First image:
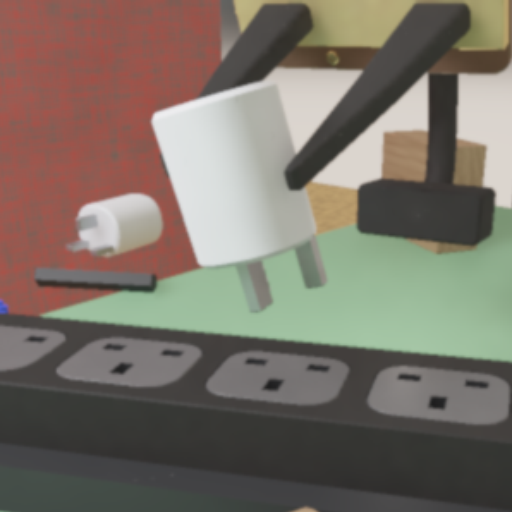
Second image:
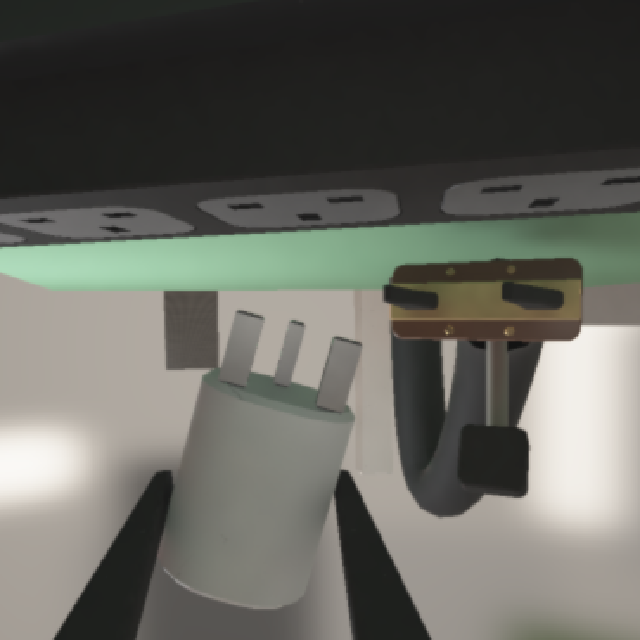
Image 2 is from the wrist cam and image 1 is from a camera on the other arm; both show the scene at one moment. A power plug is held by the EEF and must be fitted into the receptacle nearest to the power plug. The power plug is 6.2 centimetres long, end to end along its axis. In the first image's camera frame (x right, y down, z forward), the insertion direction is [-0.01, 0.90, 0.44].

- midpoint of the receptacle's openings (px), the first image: [279, 375]
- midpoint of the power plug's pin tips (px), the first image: [274, 300]
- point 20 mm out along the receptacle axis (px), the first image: [278, 318]
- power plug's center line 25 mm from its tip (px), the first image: [250, 223]
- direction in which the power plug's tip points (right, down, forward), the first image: [0.26, 0.89, 0.36]
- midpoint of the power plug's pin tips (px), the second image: [298, 323]
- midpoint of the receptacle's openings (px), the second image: [303, 211]
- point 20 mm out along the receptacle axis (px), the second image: [304, 297]
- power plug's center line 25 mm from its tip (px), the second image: [271, 424]
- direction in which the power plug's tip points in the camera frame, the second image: [0.26, -0.96, -0.10]
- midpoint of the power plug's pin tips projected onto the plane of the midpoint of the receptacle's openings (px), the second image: [297, 212]
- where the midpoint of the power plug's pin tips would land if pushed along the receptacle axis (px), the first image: [275, 375]
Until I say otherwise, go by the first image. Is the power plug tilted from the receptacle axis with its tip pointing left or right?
right
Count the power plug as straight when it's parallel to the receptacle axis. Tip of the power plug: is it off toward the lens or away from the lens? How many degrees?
Toward the lens, 5°
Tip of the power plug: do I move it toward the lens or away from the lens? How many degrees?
Away from the lens, 5°
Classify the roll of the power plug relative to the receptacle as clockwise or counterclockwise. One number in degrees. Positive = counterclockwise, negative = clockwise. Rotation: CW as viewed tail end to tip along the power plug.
-14
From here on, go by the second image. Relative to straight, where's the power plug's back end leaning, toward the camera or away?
It's leaning away from the camera.
